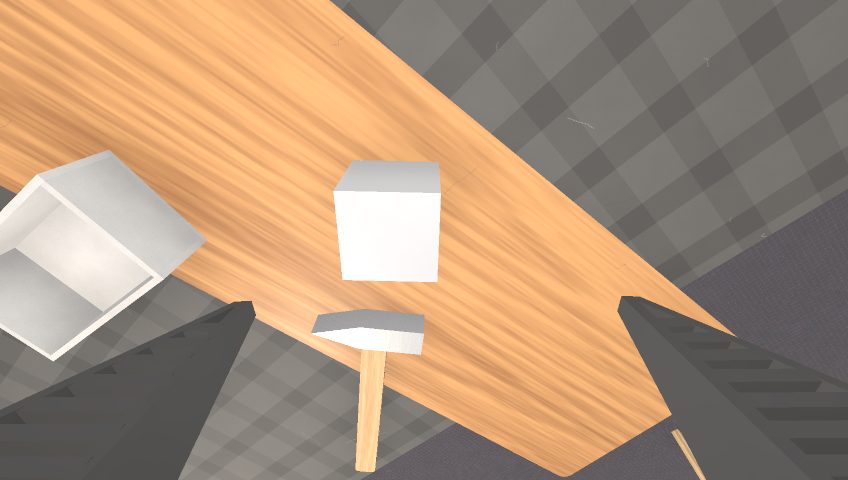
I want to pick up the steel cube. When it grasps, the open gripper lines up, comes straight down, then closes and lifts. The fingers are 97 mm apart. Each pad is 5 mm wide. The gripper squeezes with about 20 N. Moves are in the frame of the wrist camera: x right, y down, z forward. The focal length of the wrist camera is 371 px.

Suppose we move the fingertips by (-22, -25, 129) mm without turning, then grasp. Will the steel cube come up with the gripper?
Yes

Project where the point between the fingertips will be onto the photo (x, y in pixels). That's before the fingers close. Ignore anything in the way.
(393, 228)

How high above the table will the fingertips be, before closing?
22 mm

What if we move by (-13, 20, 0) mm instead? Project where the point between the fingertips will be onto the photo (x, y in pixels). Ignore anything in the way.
(385, 380)

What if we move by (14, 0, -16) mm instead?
(501, 318)
